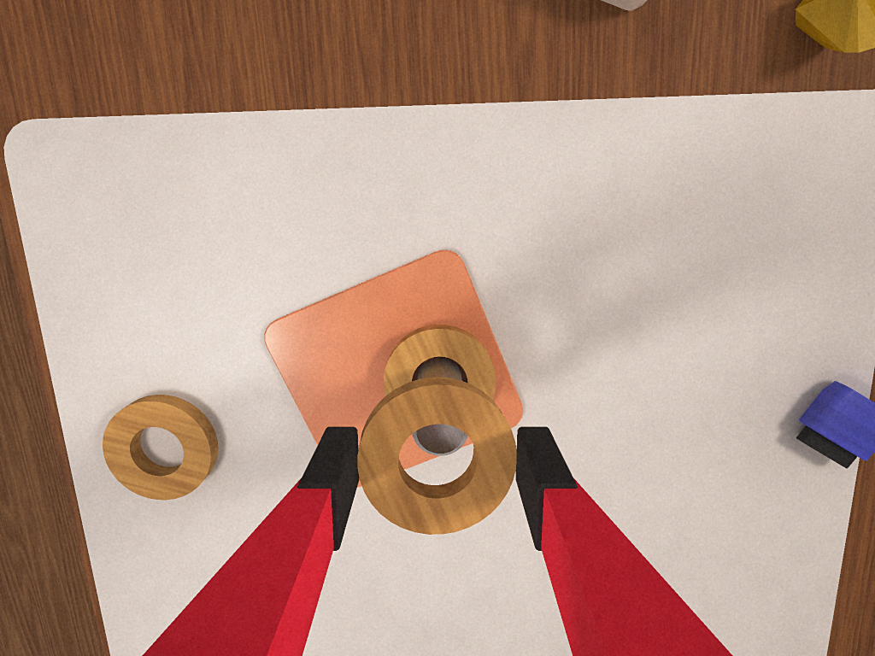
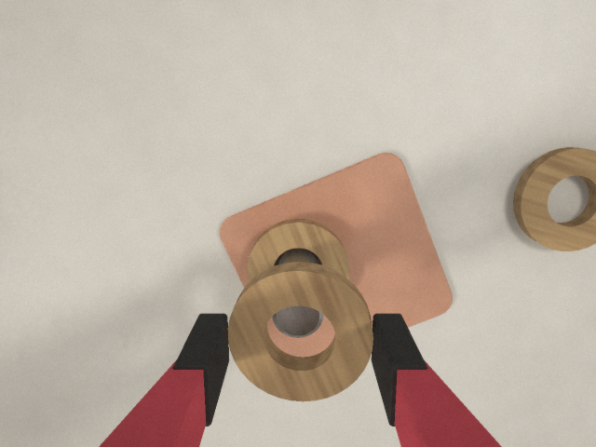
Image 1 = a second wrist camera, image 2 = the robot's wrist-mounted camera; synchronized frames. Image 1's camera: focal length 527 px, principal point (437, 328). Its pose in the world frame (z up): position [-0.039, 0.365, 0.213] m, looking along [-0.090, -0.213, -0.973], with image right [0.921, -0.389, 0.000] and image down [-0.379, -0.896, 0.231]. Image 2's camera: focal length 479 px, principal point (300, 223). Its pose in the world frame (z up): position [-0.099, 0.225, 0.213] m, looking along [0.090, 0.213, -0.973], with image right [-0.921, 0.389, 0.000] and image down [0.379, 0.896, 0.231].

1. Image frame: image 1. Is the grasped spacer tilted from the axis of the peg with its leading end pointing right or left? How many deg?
left, 4.2°
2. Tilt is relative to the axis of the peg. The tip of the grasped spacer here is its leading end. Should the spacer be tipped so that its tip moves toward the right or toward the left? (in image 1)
Its tip should move toward the right.
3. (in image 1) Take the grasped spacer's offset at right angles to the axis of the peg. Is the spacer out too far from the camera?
Yes
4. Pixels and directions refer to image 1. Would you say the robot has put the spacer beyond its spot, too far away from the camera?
Yes
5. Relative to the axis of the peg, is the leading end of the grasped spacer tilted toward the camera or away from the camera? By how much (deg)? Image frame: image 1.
away, 2.8°
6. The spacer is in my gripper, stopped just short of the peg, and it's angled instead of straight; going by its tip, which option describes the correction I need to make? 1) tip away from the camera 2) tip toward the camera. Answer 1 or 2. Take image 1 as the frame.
2
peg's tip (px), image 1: (440, 431)
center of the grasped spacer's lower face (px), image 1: (436, 450)
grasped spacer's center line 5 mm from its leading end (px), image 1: (437, 456)
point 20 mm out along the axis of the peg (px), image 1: (440, 459)
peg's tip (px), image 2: (297, 315)
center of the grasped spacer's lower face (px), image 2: (301, 326)
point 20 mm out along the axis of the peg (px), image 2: (297, 340)
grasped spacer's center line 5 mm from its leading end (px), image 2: (300, 333)
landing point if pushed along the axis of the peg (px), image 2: (301, 313)
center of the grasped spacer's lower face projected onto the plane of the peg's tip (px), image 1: (436, 434)
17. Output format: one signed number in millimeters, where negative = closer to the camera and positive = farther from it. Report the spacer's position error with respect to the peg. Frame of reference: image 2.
-1.2
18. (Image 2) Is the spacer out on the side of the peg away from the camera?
No
